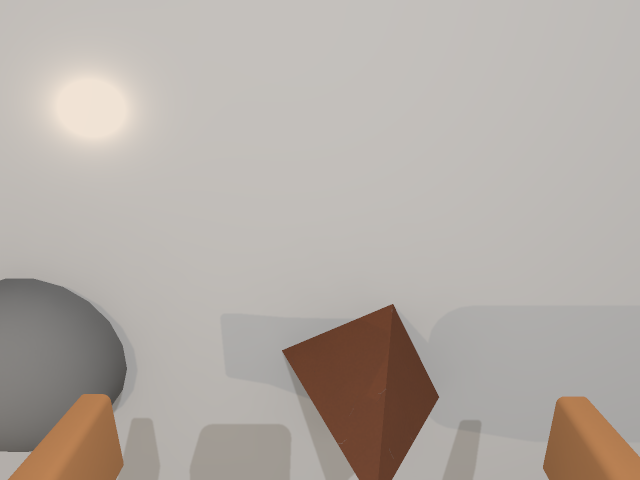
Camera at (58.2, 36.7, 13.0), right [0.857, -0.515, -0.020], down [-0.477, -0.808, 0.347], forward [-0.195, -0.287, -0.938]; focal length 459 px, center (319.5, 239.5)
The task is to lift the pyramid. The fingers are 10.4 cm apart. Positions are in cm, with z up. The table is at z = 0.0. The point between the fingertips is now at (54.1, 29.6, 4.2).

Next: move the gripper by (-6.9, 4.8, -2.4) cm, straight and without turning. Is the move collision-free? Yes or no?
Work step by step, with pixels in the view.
Path of the gripper's tip: (331, 434) to (42, 352)
Height above the table: 4.2 cm to 1.8 cm
After 3.8 cm, a finger hits the pyramid at (388, 426).
Answer: No

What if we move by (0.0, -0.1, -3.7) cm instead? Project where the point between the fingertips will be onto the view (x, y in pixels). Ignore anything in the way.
(332, 349)

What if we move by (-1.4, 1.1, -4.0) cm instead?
(275, 333)

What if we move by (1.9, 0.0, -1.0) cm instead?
(396, 374)

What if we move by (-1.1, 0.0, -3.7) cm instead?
(300, 361)

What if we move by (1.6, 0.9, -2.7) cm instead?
(363, 321)
